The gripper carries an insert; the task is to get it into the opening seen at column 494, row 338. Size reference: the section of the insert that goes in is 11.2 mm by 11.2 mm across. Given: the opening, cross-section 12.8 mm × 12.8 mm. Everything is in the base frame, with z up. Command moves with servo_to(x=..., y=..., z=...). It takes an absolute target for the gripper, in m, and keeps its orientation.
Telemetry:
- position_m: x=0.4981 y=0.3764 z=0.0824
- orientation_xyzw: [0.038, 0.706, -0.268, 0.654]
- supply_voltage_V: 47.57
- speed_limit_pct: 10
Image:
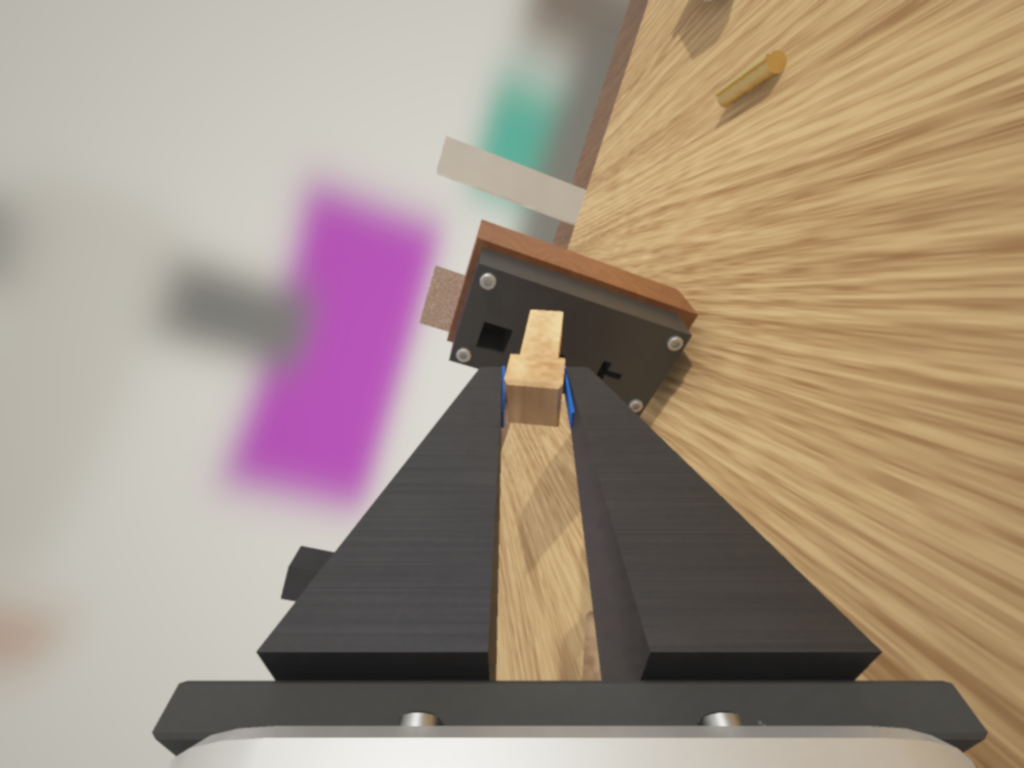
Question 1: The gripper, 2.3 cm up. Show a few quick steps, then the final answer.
Now at x=0.4981 y=0.3764 z=0.0824
Move by x=0.0000 y=0.0000 z=0.0230
x: 0.4981 + 0.0000 = 0.4981
y: 0.3764 + 0.0000 = 0.3764
z: 0.0824 + 0.0230 = 0.1054
=> servo_to(x=0.4981, y=0.3764, z=0.1054)

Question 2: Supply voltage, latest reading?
47.57 V
